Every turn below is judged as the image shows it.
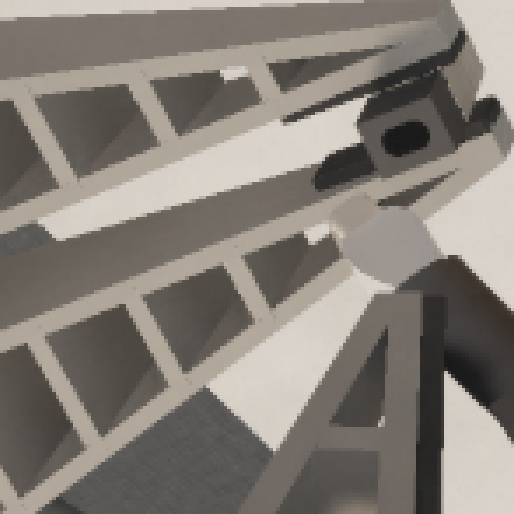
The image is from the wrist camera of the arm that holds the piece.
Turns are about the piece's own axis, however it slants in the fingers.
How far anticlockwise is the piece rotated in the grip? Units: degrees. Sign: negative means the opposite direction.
31.8
